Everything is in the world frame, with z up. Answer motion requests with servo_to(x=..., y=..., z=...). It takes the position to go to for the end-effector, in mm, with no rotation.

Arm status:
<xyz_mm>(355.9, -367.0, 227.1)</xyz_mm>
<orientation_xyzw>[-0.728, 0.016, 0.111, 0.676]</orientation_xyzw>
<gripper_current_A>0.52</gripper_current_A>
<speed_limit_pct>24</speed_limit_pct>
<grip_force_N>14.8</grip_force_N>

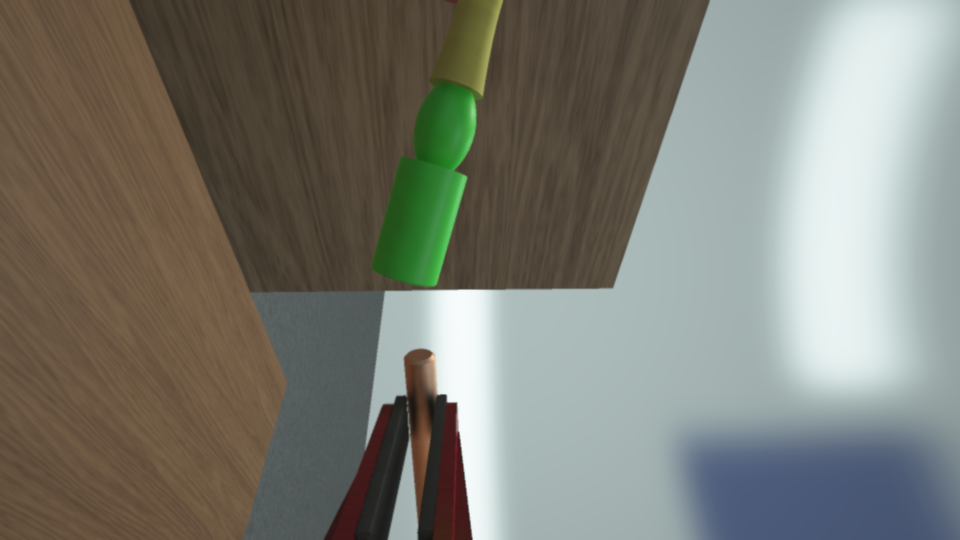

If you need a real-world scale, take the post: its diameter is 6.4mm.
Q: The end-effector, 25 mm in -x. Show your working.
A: Now at (355.9, -367.0, 227.1)
Move by (-25.0, 0.0, 0.0)
x: 355.9 - 25.0 = 330.9
y: -367.0 + 0.0 = -367.0
z: 227.1 + 0.0 = 227.1
Answer: servo_to(x=330.9, y=-367.0, z=227.1)
